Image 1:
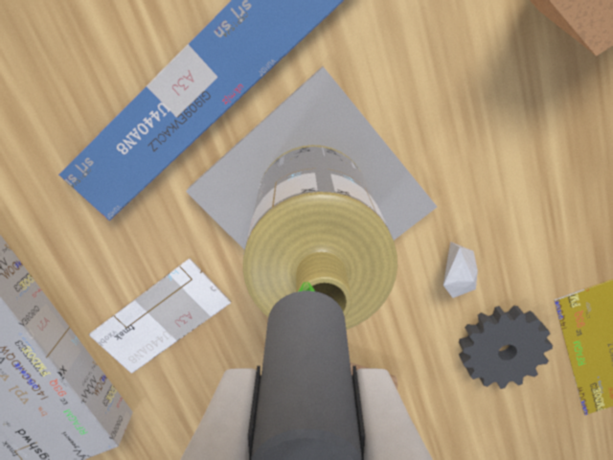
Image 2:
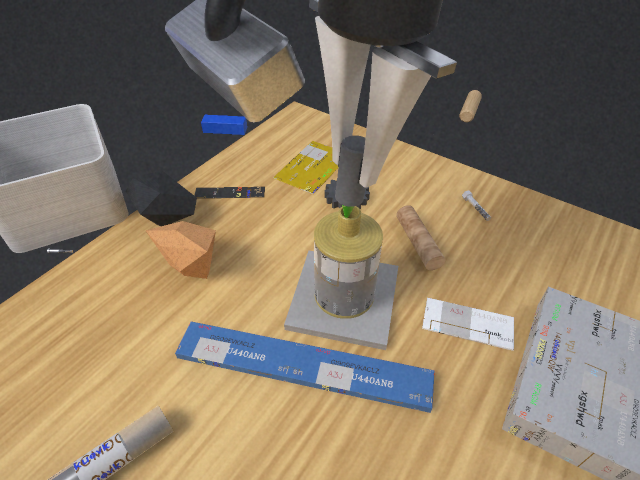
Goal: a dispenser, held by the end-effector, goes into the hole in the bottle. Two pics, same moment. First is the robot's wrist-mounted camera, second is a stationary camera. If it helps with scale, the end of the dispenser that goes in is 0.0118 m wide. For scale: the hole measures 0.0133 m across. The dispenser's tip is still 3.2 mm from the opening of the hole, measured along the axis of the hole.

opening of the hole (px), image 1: [324, 302]
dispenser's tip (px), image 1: [306, 285]
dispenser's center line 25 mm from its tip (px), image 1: [306, 341]
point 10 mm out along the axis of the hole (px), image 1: [326, 320]
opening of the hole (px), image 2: [349, 211]
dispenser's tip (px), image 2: [346, 216]
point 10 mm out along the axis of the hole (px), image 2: [350, 201]
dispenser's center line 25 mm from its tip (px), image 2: [350, 189]
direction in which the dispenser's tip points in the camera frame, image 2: [-0.06, 0.71, 0.70]
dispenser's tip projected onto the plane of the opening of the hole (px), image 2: [346, 220]
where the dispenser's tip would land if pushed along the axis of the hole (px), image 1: [306, 279]

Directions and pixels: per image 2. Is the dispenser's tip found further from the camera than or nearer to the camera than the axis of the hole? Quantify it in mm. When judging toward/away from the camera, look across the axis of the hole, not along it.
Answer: nearer, 8.9 mm

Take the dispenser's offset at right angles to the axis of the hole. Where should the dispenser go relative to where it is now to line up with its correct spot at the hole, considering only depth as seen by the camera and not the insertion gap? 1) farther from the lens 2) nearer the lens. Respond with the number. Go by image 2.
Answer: 1

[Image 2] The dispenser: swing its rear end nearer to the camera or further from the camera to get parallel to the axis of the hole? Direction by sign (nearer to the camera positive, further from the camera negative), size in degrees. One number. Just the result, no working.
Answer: +2

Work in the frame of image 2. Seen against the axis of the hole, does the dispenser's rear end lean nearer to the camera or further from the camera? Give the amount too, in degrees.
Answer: further, 2°

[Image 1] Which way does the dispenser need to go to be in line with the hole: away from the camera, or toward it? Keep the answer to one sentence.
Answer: It needs to go away from the camera.

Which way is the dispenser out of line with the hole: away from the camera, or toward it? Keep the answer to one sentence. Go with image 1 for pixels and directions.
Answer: It is out of line toward the camera.

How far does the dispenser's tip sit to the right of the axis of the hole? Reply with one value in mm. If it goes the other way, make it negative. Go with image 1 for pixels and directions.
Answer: -4.6

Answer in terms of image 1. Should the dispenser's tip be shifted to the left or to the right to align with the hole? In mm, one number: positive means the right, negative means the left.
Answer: +4.6
